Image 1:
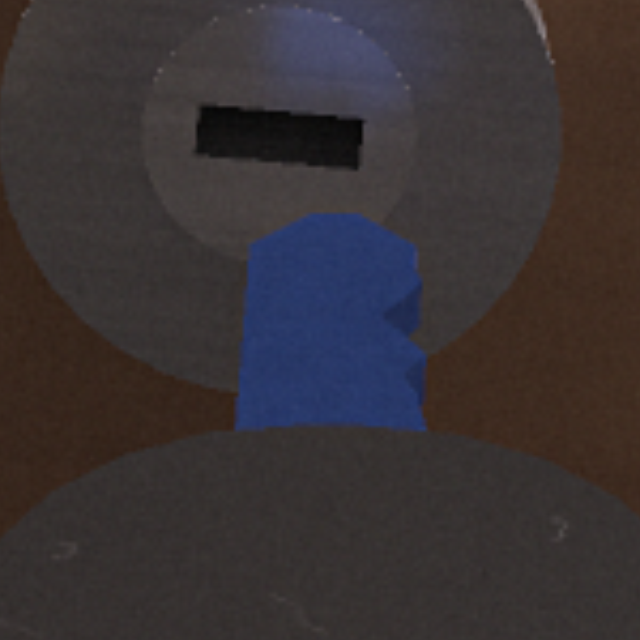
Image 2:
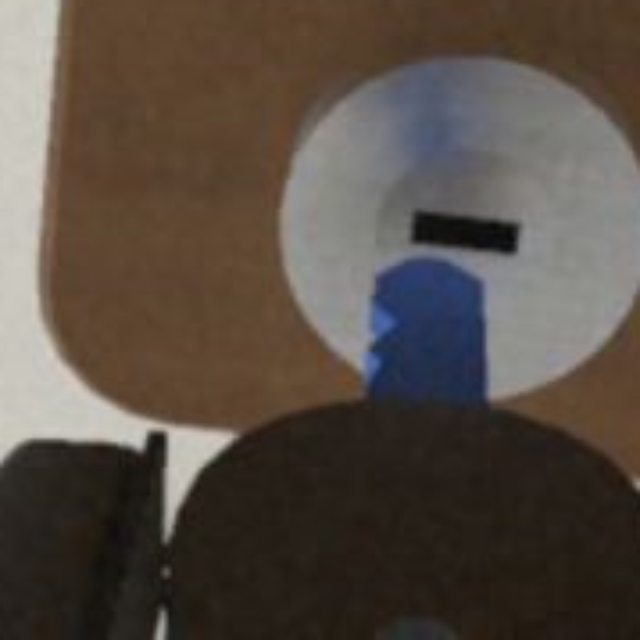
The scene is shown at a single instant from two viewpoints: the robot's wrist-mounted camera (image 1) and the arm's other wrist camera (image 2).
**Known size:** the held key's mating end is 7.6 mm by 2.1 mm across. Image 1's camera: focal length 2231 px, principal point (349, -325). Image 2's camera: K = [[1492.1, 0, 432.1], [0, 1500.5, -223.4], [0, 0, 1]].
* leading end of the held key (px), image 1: (334, 235)
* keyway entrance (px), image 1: (279, 136)
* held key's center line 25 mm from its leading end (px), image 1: (334, 572)
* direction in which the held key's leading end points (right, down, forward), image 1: [-0.01, -0.23, 0.97]
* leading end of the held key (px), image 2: (427, 271)
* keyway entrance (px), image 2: (465, 232)
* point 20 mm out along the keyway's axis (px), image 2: (471, 391)
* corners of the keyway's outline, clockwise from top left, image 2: (413, 209), (521, 222), (516, 255), (409, 243)
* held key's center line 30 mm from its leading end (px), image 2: (418, 562)
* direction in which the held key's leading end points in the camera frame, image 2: [0.01, -0.15, 0.99]
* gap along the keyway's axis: 8.2 mm
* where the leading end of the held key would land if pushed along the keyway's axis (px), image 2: (428, 215)
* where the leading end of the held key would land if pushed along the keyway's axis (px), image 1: (336, 162)

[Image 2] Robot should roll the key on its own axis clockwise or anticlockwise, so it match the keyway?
clockwise

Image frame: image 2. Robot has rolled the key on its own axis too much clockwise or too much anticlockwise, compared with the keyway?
anticlockwise

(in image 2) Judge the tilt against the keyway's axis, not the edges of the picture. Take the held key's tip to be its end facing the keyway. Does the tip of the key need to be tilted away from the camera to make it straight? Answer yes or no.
no

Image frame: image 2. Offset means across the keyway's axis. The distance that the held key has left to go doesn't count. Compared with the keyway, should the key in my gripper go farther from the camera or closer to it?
It should go farther from the camera.

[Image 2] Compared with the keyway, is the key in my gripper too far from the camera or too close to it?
It's too close to the camera.

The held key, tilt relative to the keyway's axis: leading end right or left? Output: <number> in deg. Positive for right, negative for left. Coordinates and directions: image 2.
0
